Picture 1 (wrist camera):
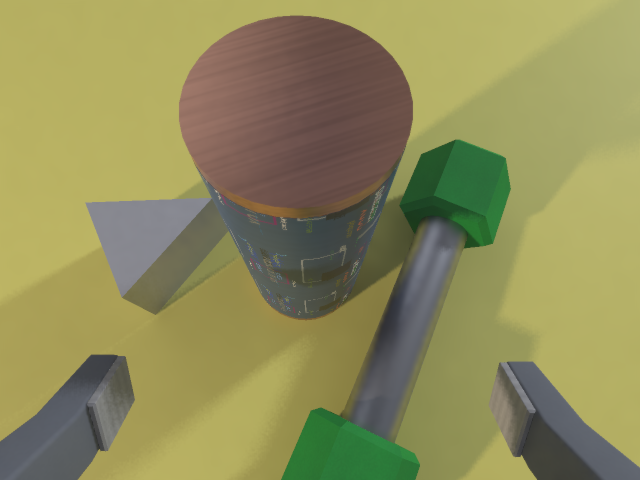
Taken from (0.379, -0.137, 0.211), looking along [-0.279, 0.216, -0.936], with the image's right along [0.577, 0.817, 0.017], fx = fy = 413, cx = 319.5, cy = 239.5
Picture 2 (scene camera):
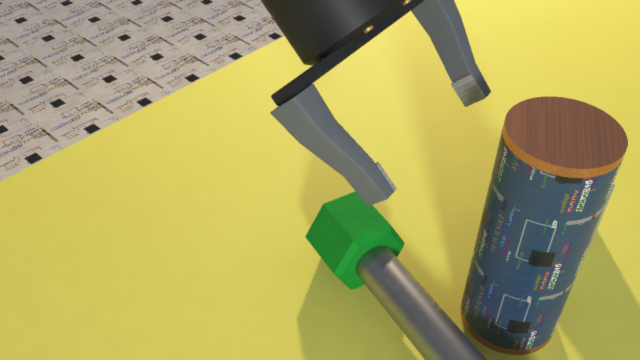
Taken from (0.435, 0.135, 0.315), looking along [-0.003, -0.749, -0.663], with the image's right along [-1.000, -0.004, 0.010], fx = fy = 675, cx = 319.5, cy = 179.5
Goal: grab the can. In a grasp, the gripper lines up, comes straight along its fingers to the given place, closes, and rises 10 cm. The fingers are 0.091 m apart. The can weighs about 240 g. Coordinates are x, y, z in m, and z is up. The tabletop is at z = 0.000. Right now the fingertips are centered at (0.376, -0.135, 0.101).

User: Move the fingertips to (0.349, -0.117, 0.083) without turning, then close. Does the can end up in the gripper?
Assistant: No.
